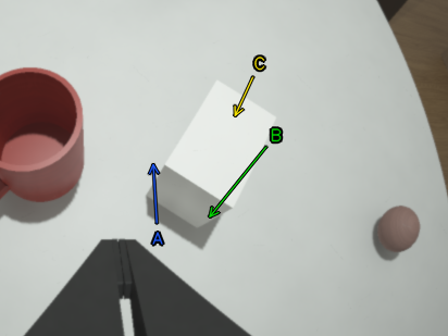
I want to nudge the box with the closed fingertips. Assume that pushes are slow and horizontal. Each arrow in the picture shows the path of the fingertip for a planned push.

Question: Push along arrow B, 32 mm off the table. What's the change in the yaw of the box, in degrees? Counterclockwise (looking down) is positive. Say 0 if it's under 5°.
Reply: -8
